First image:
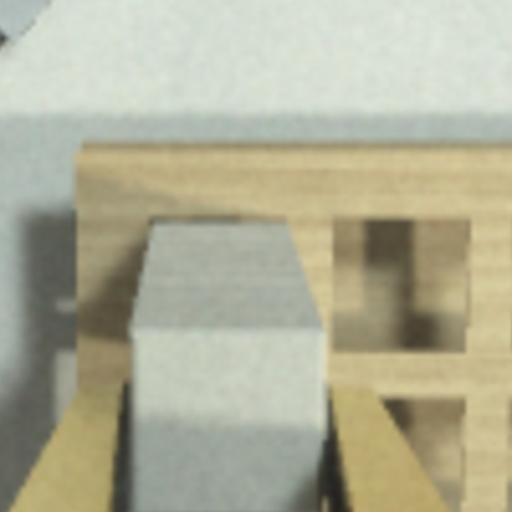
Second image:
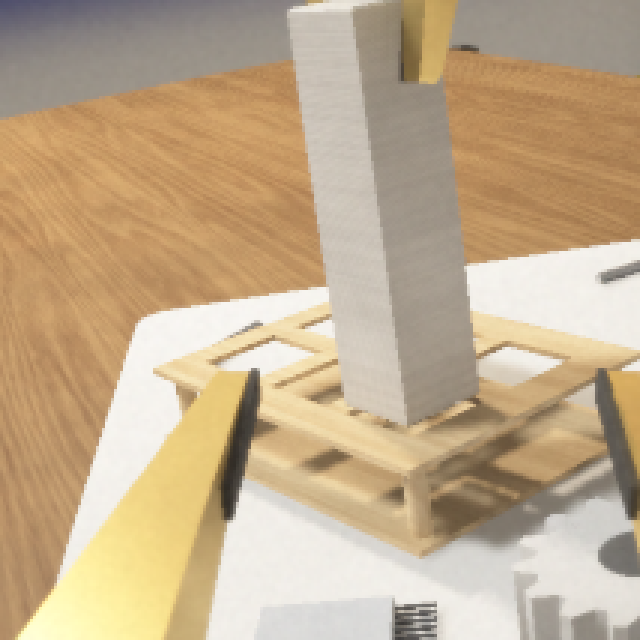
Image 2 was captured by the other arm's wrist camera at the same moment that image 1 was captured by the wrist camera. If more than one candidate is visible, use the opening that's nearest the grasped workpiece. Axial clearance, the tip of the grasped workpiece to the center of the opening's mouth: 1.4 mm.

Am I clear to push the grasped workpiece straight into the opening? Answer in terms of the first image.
Yes. It's lined up and straight, so slide it straight in.
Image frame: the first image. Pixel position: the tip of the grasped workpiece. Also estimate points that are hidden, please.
[220, 287]
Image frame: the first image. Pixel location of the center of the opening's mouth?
[218, 286]
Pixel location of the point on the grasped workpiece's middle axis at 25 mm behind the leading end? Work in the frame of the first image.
[221, 318]
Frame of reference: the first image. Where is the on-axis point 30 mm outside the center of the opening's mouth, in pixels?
[220, 324]
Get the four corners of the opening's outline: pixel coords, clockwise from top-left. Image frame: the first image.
[149, 218], [287, 218], [286, 353], [150, 353]
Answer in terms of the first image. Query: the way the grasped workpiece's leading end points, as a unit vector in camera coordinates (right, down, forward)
[0.00, -0.19, 0.98]
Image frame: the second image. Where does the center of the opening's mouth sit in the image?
[414, 406]
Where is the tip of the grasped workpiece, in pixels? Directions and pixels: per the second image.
[412, 400]
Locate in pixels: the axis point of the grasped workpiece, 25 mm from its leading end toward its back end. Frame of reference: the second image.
[397, 289]
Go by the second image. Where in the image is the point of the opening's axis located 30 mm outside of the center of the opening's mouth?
[396, 272]
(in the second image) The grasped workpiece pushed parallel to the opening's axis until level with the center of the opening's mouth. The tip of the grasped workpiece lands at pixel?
[413, 406]
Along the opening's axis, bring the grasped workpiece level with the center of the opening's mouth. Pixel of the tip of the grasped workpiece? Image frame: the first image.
[219, 285]
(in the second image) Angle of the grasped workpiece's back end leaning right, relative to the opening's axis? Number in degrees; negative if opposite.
0
